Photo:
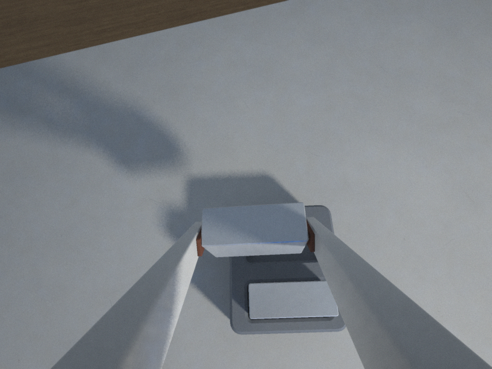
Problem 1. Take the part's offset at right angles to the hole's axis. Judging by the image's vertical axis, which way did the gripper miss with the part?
Down

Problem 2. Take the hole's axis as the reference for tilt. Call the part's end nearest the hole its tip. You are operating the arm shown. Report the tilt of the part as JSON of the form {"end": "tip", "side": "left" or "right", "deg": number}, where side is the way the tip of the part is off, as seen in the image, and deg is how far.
{"end": "tip", "side": "right", "deg": 3}

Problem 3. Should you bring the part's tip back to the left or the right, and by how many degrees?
The left, 3°

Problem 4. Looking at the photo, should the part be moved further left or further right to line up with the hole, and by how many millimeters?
Further right, 19.6 mm

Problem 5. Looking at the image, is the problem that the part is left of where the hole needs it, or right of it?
It's left of it.
